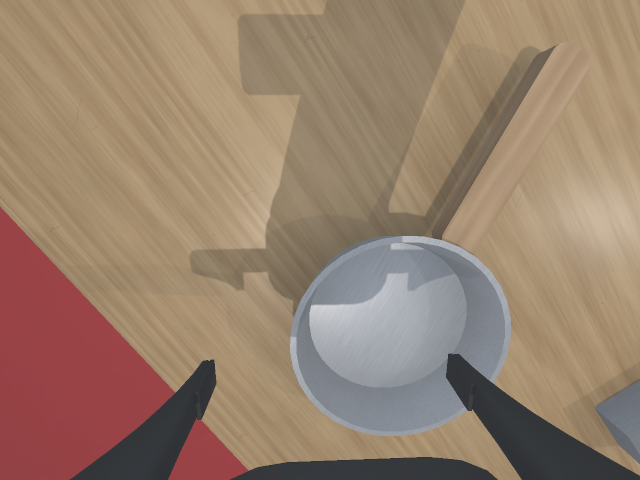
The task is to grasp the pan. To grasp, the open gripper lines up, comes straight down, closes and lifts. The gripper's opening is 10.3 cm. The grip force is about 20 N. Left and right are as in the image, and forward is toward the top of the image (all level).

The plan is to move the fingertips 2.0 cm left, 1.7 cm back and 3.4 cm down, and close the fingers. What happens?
The fingers miss it, and close on air.

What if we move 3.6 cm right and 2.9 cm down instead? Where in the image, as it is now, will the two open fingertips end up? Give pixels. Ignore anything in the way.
(298, 335) and (488, 330)

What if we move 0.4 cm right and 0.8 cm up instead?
(219, 384) and (464, 377)
